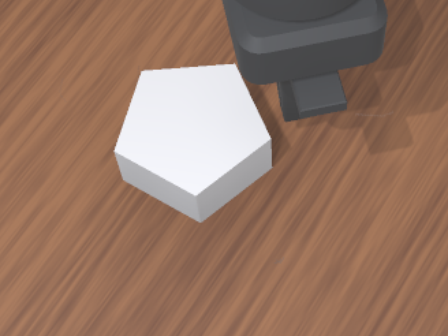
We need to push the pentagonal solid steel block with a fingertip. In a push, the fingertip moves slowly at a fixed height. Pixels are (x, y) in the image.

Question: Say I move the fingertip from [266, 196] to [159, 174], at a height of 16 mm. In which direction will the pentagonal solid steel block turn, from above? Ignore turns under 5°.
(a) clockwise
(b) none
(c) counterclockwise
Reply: a
